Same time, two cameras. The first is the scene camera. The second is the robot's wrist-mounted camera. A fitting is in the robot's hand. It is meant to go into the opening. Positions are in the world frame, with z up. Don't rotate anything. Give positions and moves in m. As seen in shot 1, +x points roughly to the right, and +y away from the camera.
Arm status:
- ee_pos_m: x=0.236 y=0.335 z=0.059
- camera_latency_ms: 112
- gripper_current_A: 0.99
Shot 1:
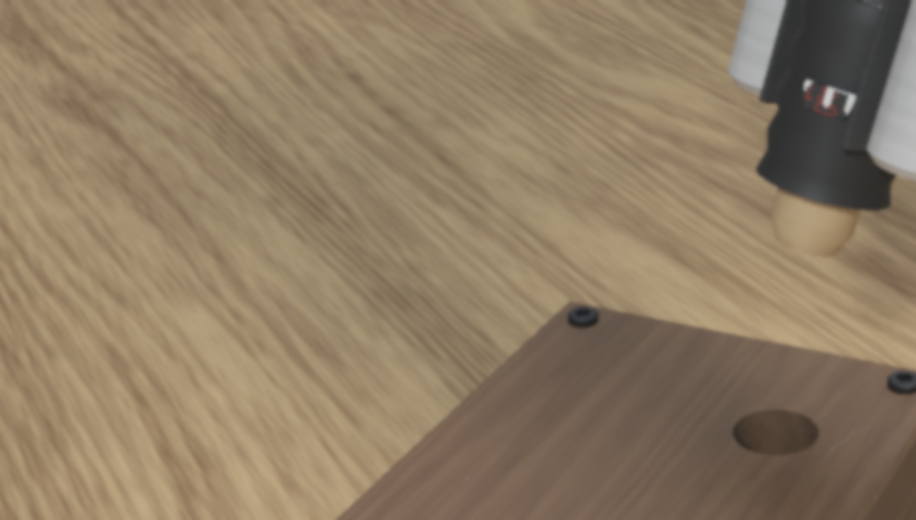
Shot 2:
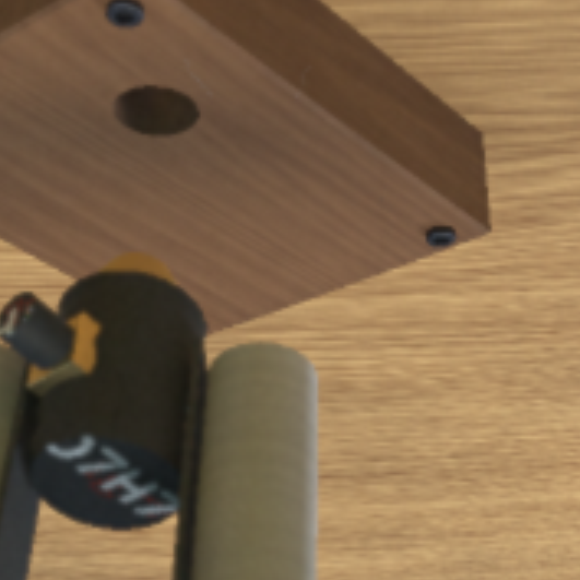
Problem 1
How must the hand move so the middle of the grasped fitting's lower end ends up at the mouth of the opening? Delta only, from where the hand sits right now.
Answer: x=-0.004 y=-0.001 z=-0.026
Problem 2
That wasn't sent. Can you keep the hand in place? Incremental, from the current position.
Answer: x=0.000 y=0.000 z=0.000
